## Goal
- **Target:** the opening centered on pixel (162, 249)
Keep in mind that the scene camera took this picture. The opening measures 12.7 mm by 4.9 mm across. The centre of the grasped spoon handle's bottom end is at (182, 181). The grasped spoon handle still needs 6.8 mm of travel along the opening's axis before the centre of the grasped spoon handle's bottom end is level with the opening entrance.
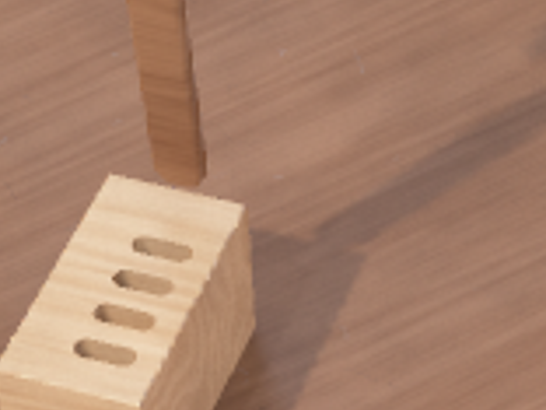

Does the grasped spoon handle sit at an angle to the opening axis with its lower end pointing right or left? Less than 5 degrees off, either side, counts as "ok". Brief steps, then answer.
Lower end at (182, 181)
30 mm back along its center line: (166, 75)
If it were straight, that would be at (173, 70)
The difference has a component of 7.0 px left
At about 5.22 px/mm, that's 7.0 / 5.22 = 1.3 mm
Its upper end leans asin(1.3 / 30) = 2° that way, so its lower end points right
So: ok
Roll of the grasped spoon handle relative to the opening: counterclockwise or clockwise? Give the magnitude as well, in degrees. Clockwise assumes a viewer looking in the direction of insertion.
clockwise, 1 degree
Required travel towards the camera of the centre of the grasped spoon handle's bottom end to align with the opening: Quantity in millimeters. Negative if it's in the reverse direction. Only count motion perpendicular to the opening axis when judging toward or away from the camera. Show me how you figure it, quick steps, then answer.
Lower end at (182, 181), opening at (162, 249)
Gap along the axis ≈ 6.8 mm
Pushed straight in, it lands at (184, 205)
Its miss has a component of 41.3 px farther from the camera
Scale that way ≈ 3.5 px/mm
Offset = 41.3 / 3.5 = 11.8 mm
So: 11.8
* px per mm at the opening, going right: 5.1
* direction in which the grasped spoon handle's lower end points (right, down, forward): [-0.02, 0.69, 0.73]
